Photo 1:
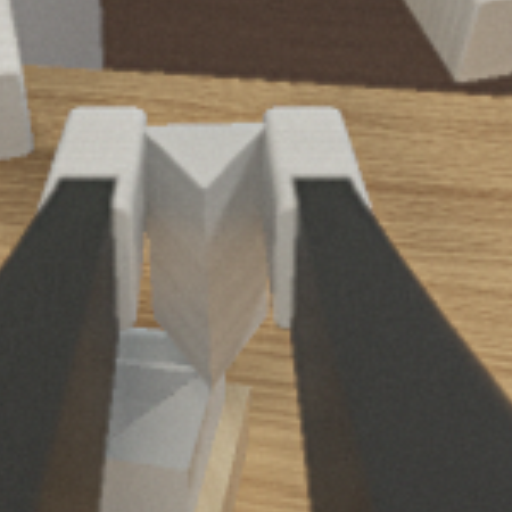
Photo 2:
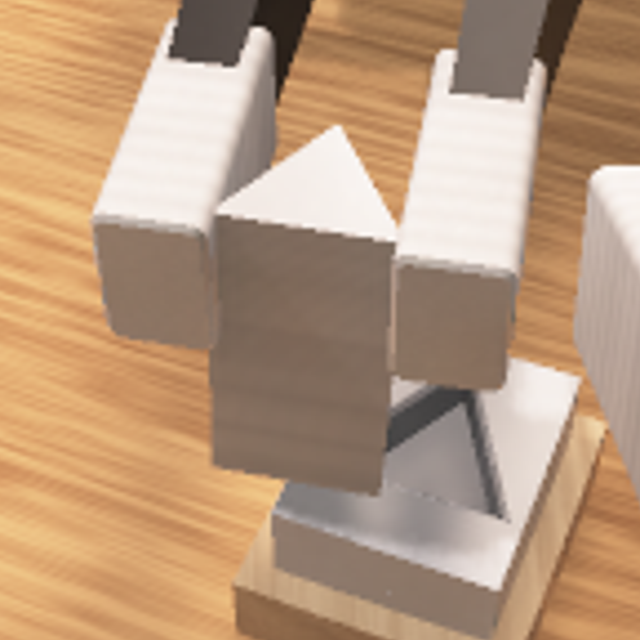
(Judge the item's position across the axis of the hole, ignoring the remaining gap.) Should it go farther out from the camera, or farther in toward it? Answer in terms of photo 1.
Farther in toward the camera, 4.4 mm.

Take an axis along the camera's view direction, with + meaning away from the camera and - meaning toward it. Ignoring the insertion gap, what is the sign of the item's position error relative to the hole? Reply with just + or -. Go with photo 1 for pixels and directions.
+

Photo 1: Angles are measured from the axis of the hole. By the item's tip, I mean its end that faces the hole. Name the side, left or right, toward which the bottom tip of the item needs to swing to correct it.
left

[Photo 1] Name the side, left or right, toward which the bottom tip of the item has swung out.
right

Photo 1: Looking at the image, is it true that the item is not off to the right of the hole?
No

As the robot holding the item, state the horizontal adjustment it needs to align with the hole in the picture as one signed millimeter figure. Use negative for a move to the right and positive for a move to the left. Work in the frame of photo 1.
+11.4 mm

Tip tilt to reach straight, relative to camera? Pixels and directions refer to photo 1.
7° toward the camera.

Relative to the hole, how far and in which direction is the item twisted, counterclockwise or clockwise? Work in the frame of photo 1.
It's twisted 11° counterclockwise.
